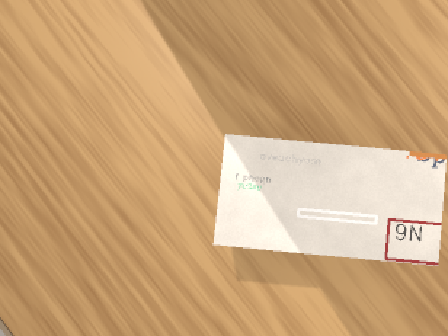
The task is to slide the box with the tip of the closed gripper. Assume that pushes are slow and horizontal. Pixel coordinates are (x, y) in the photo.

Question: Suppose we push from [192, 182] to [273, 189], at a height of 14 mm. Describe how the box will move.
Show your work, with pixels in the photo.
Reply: In the photo, it goes mostly right.
The center of mass is at [330, 197].
The push's line passes through the center of mass.
Pushing right, through the center of mass, slides it with almost no turn.
Answer: It slides along with almost no turn.
